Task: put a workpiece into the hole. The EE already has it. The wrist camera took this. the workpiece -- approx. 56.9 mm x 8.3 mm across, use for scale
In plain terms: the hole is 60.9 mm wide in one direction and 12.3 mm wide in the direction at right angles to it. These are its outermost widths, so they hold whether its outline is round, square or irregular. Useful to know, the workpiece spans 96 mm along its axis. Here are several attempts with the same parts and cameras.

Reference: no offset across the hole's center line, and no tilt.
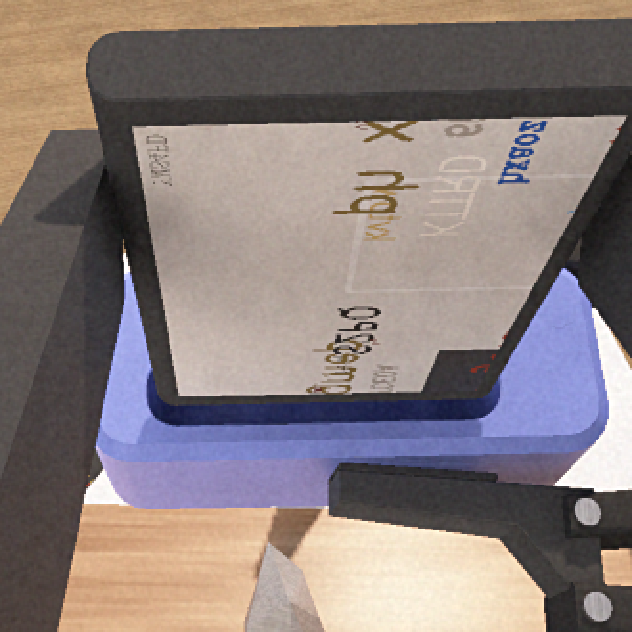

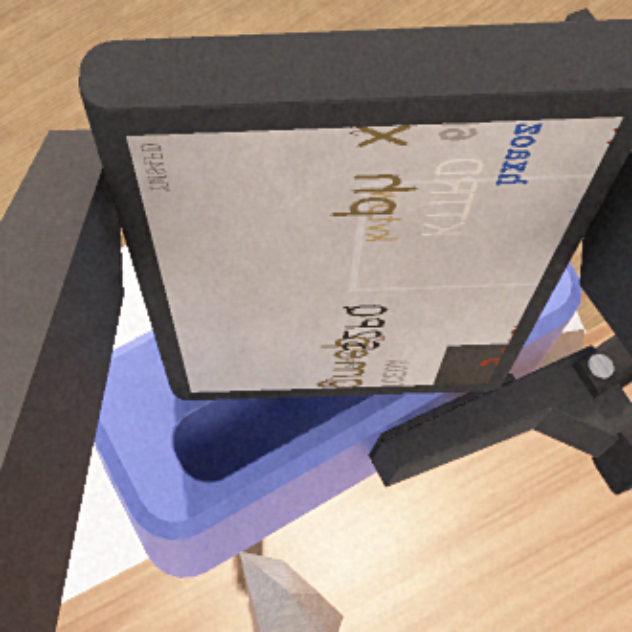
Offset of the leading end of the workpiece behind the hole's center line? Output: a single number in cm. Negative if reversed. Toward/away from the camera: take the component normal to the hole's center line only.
-0.1
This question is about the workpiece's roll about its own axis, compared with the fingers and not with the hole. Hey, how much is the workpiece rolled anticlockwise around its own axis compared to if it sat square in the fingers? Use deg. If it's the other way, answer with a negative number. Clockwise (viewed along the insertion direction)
0
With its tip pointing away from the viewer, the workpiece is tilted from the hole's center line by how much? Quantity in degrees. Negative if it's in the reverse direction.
2
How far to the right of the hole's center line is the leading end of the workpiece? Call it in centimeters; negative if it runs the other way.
0.0
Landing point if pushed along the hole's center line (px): x=334, y=378
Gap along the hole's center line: 0.3 cm

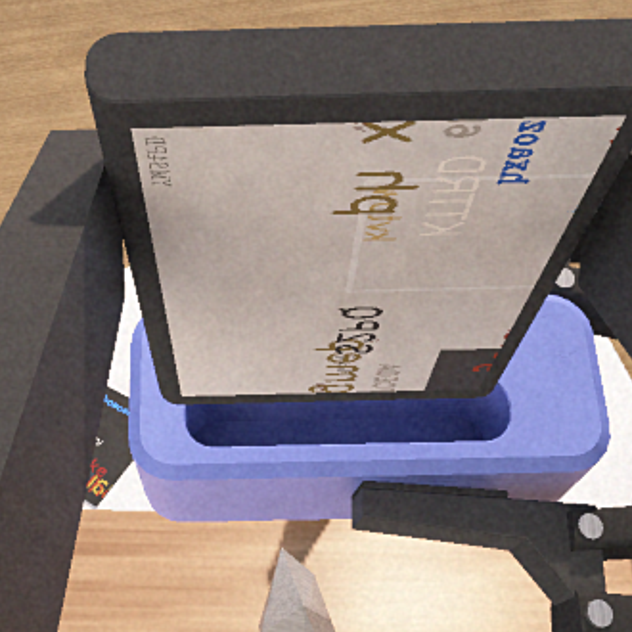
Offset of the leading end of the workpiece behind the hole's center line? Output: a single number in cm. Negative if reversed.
-0.3
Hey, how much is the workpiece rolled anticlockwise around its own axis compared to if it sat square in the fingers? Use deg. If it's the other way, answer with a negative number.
0
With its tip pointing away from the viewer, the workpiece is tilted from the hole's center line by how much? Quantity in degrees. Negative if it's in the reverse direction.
0
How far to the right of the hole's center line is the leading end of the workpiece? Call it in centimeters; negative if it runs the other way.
-0.5
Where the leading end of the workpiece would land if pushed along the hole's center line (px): x=319, y=418
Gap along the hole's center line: 2.3 cm

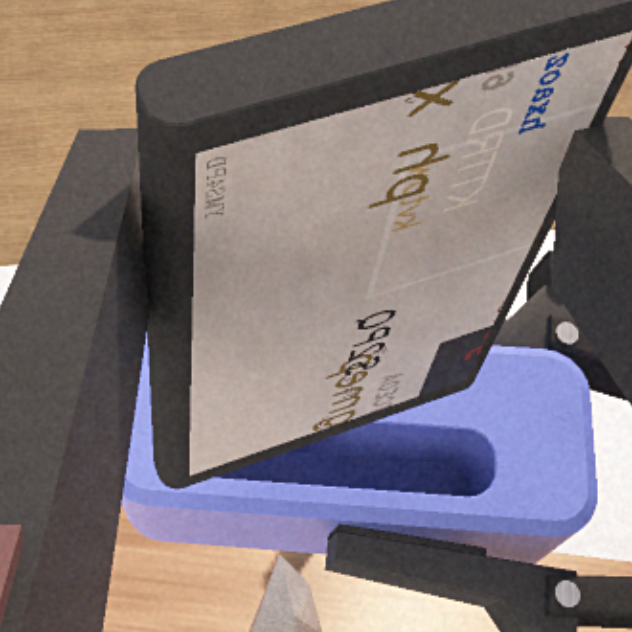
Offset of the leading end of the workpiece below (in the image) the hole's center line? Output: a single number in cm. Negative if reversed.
0.0
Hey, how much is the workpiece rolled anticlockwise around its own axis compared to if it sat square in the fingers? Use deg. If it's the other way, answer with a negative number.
19
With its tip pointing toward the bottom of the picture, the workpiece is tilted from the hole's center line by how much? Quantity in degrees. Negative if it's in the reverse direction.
7
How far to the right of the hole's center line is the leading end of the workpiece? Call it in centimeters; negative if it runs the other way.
-0.3
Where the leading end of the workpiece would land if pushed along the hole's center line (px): x=312, y=451
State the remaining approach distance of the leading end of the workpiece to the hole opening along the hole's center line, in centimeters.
Hard to tell from nearly end-on: about 0.9 to 3.2 cm. A look from the side would help.

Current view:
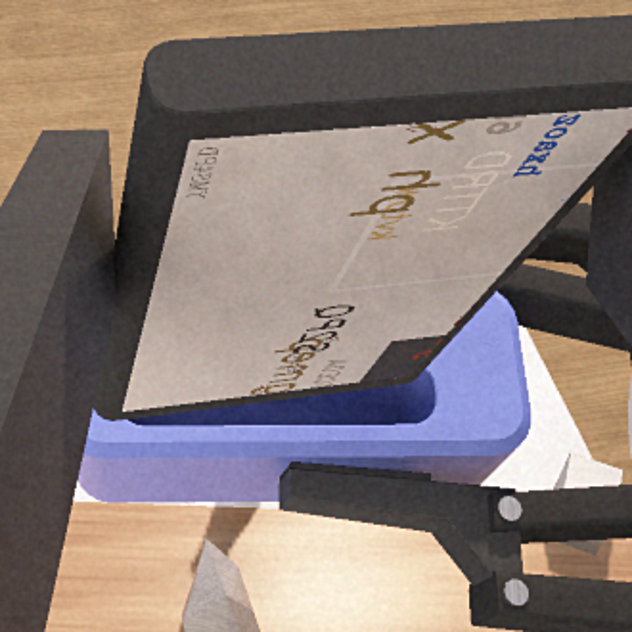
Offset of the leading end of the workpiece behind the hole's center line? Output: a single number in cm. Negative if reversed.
-0.7
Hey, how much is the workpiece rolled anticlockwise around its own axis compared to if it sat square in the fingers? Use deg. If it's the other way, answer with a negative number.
9
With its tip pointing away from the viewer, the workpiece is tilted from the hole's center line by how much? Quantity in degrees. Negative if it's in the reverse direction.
-2
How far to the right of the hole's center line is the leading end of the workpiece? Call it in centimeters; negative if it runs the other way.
-0.4
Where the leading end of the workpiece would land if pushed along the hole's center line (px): x=249, y=422
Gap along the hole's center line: 2.6 cm

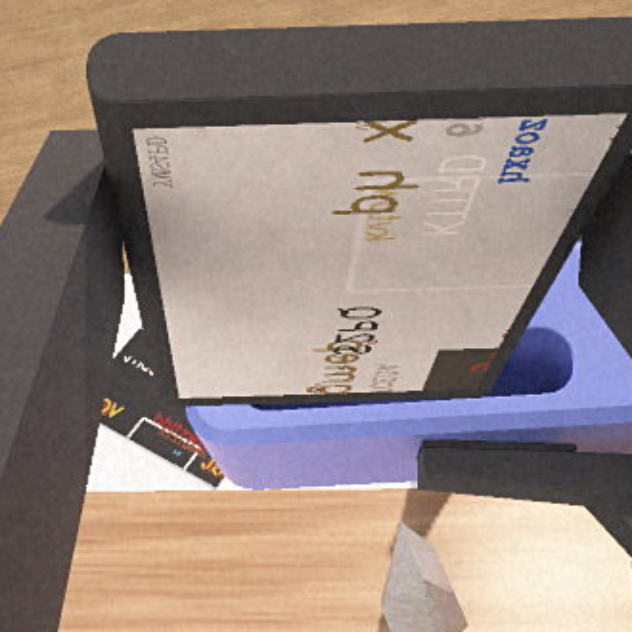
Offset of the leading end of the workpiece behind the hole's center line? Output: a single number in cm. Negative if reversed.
-0.6
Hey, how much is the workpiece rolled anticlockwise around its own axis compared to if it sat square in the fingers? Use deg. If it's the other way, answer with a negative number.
1
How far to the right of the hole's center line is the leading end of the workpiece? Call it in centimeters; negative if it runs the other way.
-1.4
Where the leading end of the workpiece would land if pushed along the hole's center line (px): x=332, y=409
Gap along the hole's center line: 1.8 cm
